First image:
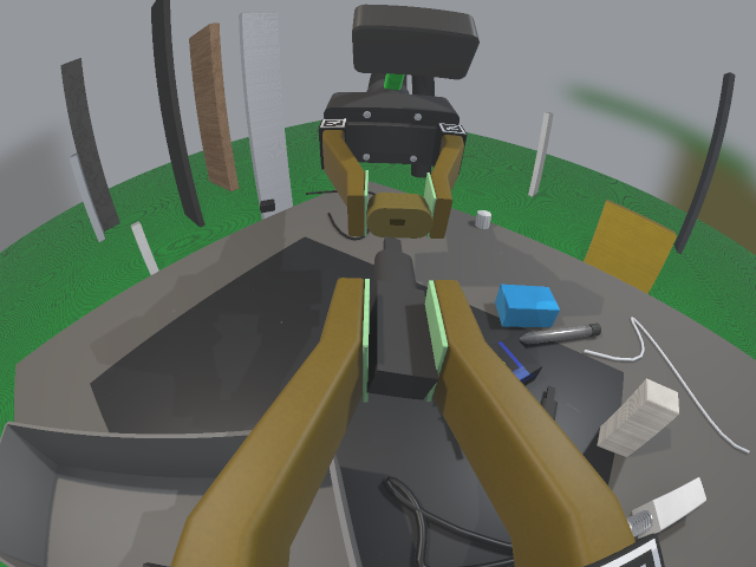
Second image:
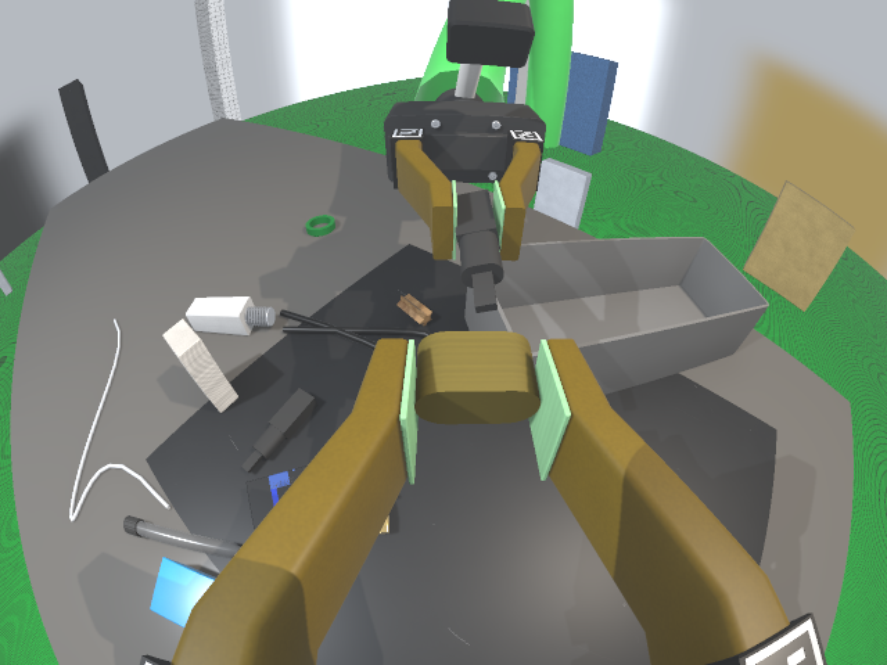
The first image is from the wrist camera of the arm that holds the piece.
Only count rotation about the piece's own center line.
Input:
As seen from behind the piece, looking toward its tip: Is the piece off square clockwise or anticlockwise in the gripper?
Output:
Clockwise
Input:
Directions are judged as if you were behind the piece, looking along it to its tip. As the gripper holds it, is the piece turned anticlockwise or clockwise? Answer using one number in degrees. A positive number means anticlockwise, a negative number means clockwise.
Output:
-14
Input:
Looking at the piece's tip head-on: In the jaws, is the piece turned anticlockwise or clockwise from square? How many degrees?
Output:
Anticlockwise, 14°
